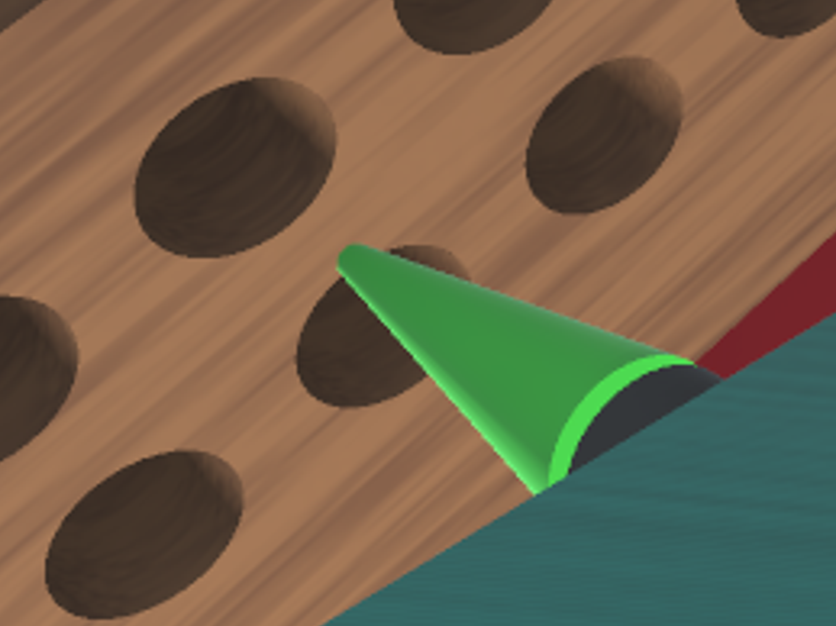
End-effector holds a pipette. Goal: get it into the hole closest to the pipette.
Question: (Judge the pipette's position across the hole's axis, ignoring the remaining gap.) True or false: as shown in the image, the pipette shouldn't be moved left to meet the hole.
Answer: False
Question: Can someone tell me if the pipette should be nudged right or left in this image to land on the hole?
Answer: It should be nudged left.
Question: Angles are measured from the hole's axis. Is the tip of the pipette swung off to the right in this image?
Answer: No.
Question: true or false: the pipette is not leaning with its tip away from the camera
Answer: false
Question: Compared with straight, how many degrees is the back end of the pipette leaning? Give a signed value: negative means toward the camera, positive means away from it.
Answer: -7°
